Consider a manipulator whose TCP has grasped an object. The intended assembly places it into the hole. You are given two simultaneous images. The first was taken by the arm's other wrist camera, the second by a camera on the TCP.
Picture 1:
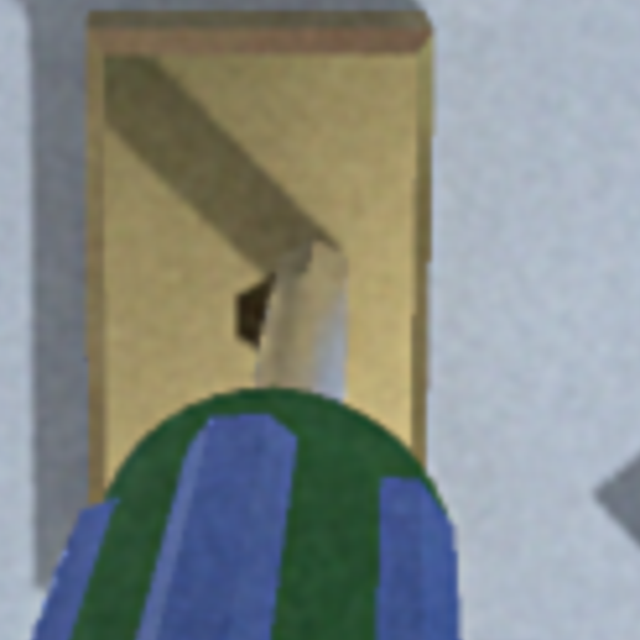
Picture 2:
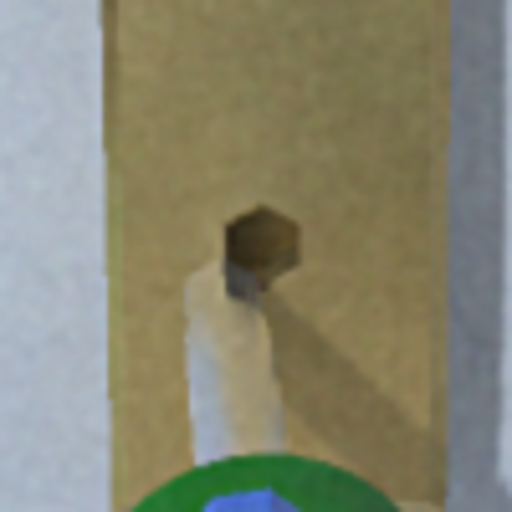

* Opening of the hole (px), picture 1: [273, 317]
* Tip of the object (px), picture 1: [314, 275]
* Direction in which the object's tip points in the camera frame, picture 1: [0.10, -0.12, 0.99]
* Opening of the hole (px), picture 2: [261, 247]
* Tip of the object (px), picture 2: [221, 293]
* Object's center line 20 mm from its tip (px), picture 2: [233, 389]
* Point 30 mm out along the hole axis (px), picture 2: [240, 369]
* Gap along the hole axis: 0.5 mm
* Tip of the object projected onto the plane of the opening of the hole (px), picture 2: [222, 291]
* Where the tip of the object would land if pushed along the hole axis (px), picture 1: [314, 273]
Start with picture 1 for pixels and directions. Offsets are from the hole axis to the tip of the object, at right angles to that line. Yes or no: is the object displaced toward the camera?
Yes
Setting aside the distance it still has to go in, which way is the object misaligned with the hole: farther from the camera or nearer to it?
Nearer
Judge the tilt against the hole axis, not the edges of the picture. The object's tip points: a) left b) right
b
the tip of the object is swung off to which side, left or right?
right
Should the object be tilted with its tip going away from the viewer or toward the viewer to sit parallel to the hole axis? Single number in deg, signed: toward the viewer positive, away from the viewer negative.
4
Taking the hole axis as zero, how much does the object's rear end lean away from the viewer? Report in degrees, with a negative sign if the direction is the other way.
-4
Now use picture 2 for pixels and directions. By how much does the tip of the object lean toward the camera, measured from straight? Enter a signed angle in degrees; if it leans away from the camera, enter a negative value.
2°
